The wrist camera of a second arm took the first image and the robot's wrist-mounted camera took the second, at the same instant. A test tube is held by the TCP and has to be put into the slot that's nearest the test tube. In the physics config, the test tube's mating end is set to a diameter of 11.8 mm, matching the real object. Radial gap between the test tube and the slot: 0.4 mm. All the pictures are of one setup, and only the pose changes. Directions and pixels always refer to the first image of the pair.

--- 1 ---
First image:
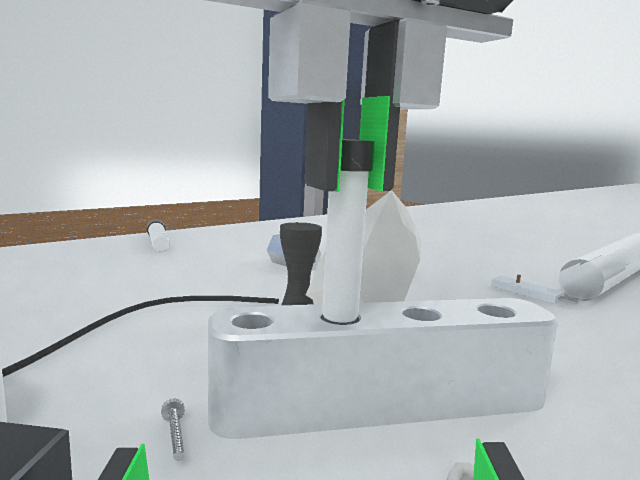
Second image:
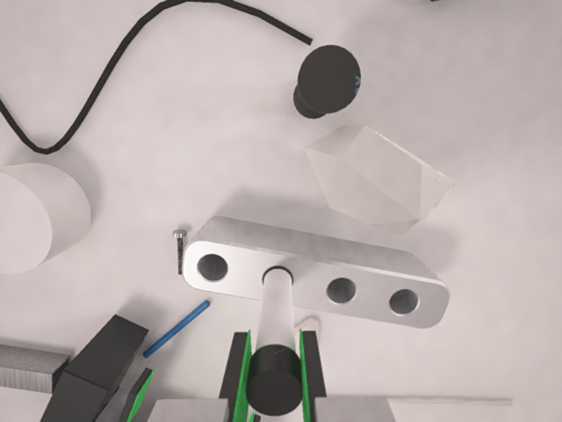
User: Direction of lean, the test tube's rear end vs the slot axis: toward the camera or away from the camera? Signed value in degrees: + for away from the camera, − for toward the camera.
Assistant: 0
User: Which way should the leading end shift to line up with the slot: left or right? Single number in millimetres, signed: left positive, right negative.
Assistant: 0.0
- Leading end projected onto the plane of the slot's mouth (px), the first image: (340, 316)

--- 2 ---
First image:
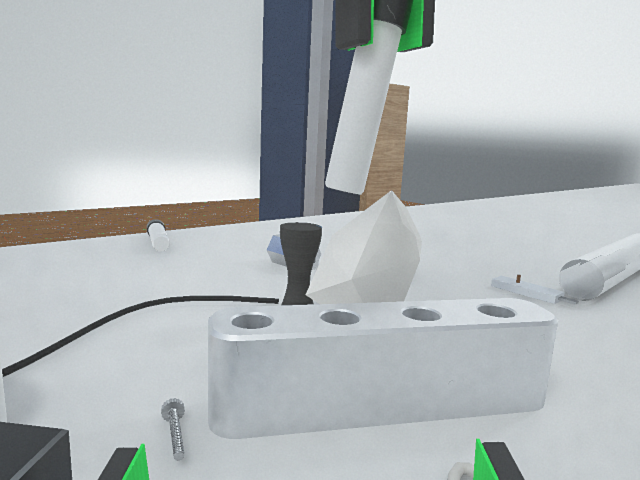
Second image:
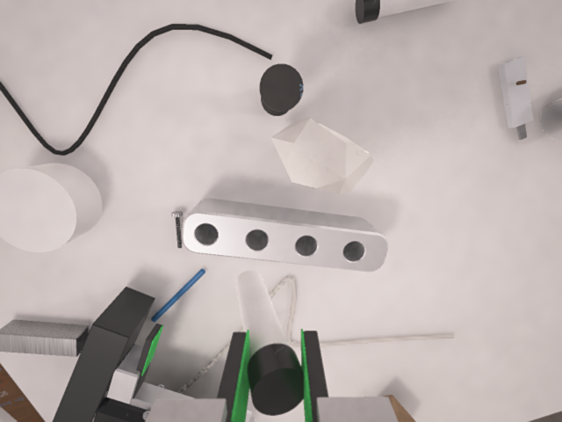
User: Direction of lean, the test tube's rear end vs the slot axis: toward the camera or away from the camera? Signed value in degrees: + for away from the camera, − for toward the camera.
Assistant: 4
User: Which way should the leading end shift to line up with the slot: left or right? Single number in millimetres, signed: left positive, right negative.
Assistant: -1.3
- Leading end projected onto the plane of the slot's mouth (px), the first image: (336, 320)
